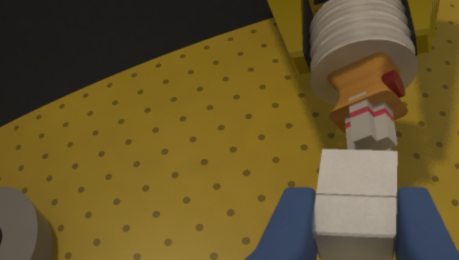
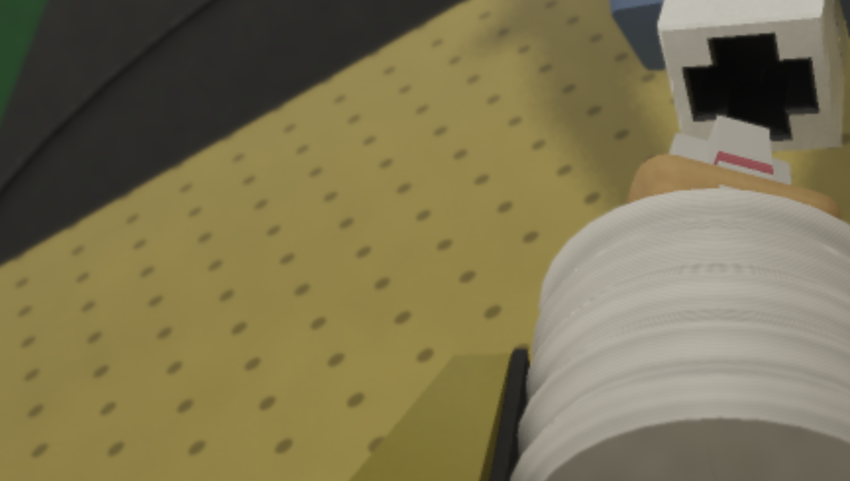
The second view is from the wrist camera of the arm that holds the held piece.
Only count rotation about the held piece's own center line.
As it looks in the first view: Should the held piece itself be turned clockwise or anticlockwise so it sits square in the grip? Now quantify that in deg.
Clockwise, 19.6°
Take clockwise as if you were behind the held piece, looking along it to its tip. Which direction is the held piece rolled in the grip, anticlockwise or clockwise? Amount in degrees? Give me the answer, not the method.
Clockwise, 19.6°
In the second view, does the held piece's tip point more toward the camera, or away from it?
Away
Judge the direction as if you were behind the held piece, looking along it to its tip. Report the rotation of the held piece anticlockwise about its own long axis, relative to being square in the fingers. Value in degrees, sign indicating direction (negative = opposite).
-19.6
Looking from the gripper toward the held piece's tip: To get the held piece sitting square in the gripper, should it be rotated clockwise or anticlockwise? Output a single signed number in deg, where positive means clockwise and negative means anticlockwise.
-19.6
